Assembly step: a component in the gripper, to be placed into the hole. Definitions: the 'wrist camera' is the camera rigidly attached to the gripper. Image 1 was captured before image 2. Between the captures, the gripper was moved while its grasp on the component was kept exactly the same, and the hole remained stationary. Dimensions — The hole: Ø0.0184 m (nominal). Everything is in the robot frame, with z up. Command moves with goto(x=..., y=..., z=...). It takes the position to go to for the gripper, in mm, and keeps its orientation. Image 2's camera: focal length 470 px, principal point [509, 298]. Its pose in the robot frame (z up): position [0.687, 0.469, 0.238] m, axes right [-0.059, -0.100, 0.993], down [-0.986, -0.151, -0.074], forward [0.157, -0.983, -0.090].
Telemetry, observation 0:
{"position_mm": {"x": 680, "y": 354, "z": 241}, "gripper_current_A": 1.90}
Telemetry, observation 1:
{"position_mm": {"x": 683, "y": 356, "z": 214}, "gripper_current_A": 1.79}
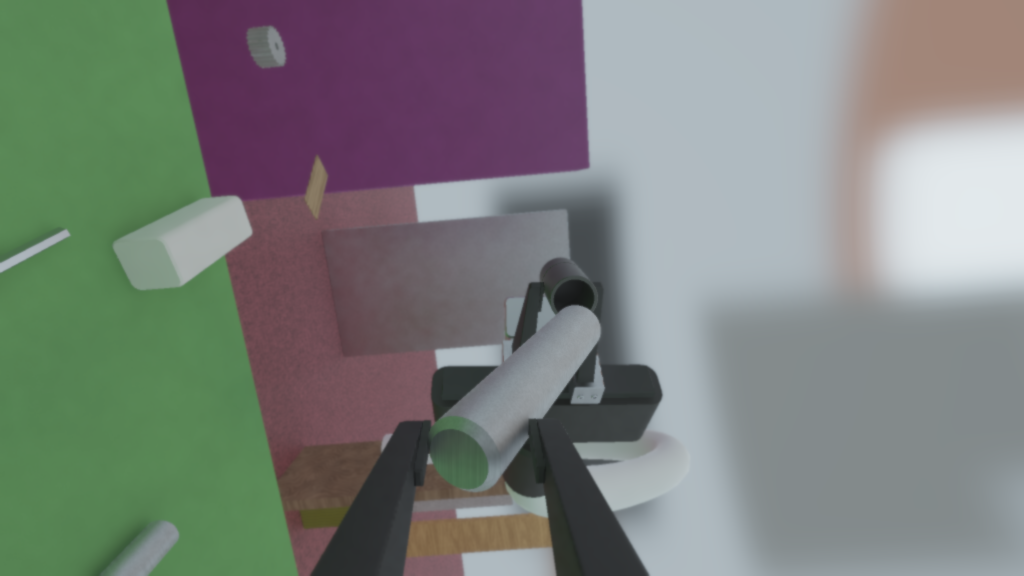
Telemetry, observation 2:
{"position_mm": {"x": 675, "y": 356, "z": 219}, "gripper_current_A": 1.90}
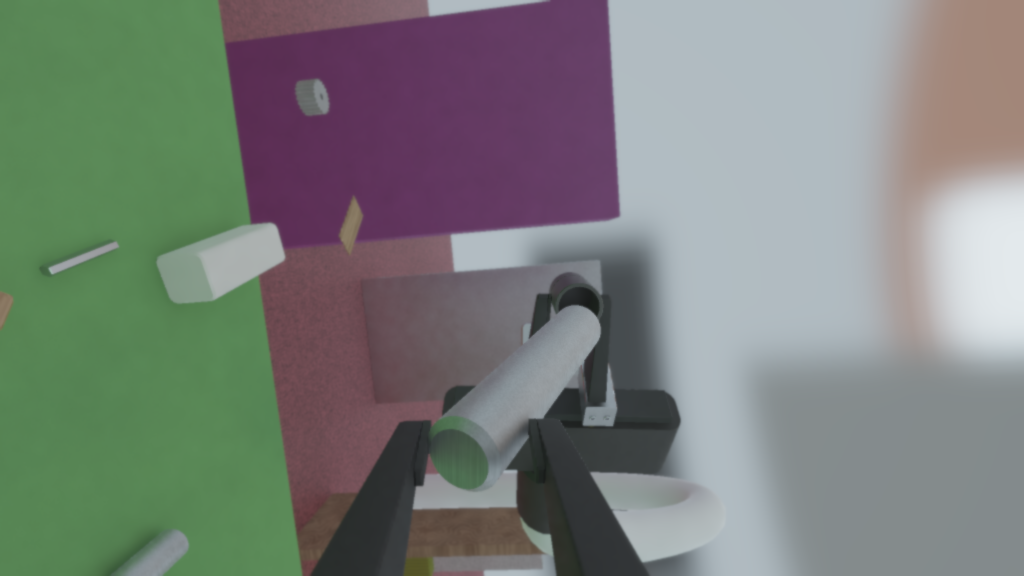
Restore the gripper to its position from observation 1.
goto(x=683, y=356, z=214)
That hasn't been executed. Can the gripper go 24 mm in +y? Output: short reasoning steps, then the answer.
Now at {"x": 675, "y": 356, "z": 219}
Move by {"x": 0, "y": 24, "z": 0}
x: 675 + 0 = 675
y: 356 + 24 = 380
z: 219 + 0 = 219
Final answer: goto(x=675, y=380, z=219)
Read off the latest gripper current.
1.90 A
